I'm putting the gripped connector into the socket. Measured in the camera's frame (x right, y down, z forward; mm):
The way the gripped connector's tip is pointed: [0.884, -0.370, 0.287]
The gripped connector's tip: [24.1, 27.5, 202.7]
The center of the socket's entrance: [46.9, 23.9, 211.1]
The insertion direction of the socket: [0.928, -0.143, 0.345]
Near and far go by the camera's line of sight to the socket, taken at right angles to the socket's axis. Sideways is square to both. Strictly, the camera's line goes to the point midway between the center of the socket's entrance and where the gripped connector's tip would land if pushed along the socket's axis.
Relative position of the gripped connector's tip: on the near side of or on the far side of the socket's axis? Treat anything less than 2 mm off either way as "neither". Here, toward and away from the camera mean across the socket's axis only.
neither
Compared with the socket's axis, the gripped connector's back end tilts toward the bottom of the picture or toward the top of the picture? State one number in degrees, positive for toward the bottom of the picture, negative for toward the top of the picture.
13
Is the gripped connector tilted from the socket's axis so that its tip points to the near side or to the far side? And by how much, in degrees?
5° to the near side
